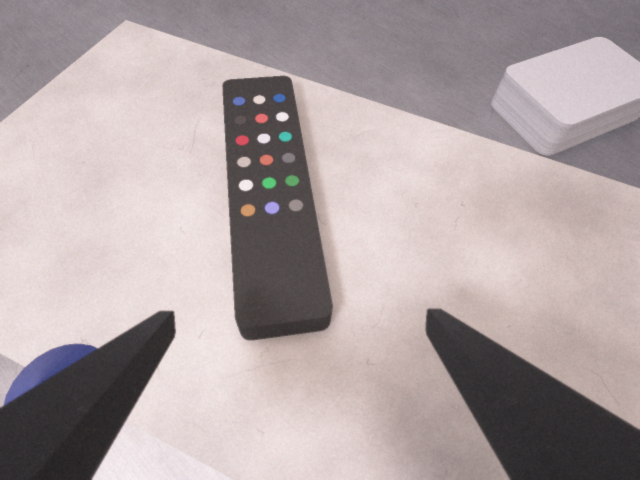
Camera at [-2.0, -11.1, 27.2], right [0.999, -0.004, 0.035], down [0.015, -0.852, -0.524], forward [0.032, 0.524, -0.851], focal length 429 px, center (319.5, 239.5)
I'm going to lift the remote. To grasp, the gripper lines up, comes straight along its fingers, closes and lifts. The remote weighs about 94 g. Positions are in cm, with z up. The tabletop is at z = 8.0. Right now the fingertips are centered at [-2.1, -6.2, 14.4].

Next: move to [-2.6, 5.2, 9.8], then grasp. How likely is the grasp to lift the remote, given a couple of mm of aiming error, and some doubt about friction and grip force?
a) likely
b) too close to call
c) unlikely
b

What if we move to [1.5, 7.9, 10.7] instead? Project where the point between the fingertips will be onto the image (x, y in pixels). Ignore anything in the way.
[369, 107]

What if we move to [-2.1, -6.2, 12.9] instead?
[302, 335]

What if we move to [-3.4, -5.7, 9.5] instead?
[270, 353]

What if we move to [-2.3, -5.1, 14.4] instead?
[296, 289]

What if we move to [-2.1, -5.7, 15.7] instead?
[302, 290]

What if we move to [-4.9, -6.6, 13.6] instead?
[212, 340]

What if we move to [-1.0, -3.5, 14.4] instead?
[333, 249]
